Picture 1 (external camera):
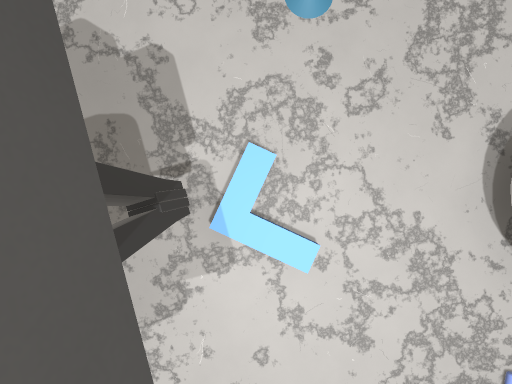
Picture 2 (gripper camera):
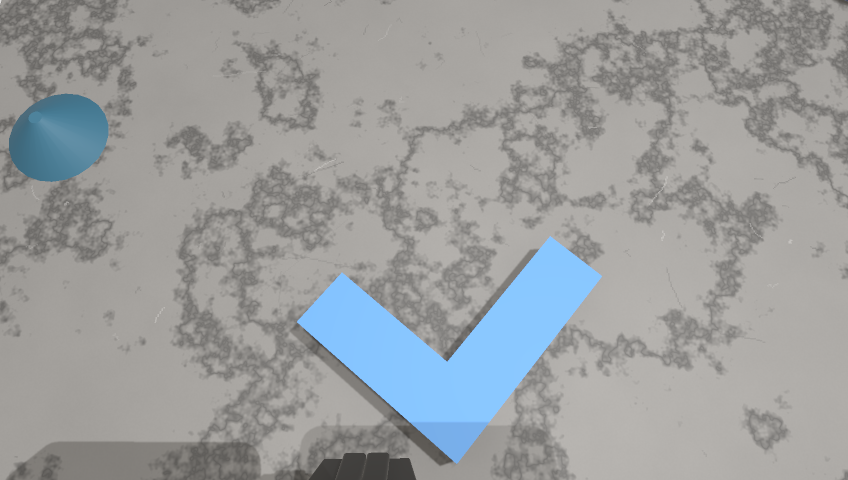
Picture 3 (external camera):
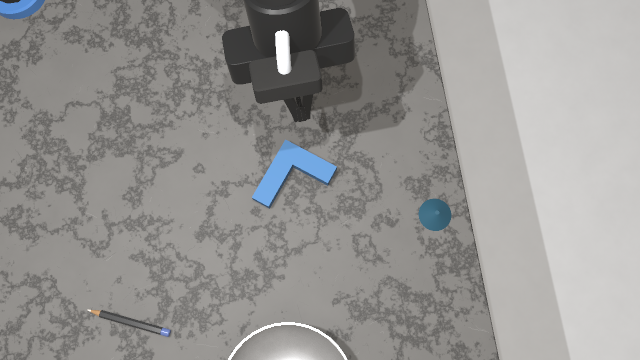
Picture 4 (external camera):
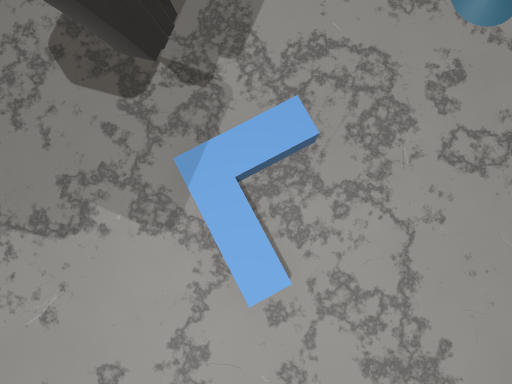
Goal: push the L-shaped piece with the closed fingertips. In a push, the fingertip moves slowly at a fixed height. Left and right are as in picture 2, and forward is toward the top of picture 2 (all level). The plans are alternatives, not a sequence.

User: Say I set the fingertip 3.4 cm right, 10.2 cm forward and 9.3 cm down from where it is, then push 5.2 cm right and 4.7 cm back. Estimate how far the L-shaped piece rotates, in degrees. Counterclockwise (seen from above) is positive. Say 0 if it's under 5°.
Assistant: -39

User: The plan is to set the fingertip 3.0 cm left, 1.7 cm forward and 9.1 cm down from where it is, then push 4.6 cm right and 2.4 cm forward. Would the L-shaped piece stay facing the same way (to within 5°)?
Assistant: Yes.

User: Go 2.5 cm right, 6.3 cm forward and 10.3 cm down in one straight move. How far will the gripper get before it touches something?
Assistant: About 10.1 cm

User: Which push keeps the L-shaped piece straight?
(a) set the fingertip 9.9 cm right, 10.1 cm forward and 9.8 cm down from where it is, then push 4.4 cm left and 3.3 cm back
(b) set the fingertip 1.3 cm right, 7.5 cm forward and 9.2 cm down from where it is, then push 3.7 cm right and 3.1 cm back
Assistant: (a)

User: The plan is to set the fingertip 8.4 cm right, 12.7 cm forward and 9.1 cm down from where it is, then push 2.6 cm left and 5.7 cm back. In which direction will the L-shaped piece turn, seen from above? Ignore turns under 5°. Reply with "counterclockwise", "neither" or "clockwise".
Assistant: clockwise

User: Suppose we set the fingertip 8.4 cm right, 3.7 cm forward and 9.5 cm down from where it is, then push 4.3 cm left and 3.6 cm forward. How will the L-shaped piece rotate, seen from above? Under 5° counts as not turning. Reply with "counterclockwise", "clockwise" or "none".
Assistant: counterclockwise

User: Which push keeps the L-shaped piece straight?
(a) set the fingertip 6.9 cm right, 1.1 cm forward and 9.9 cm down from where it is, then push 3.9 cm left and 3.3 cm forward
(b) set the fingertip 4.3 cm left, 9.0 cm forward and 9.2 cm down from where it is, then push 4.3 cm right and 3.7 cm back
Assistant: (a)

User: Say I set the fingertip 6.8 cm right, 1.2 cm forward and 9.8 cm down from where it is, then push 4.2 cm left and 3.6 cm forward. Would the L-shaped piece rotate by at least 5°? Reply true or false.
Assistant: false

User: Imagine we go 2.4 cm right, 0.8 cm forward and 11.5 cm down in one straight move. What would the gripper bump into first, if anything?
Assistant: The L-shaped piece

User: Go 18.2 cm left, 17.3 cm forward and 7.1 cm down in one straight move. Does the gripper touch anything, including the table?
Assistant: No

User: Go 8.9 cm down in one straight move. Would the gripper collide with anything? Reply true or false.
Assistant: false
